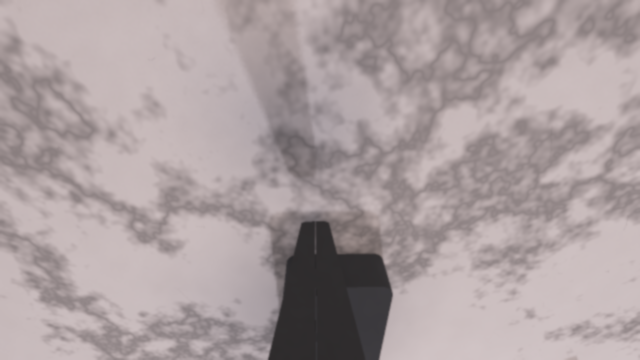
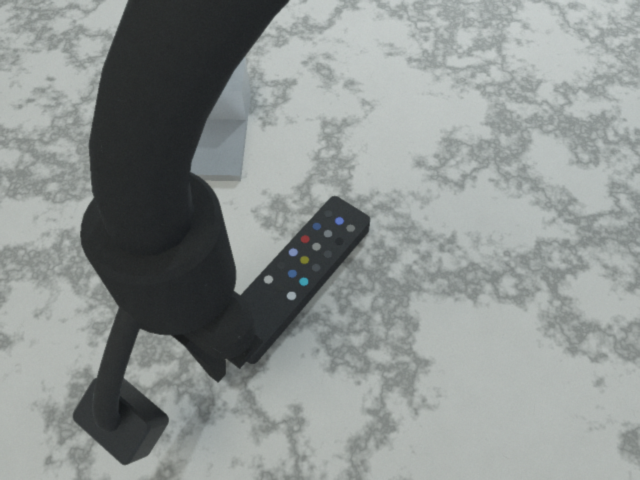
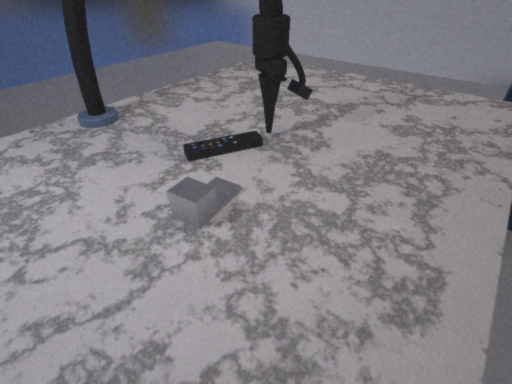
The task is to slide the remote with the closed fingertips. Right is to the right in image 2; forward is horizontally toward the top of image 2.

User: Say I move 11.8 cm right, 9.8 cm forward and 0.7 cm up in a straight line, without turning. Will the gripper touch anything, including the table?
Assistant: Yes.
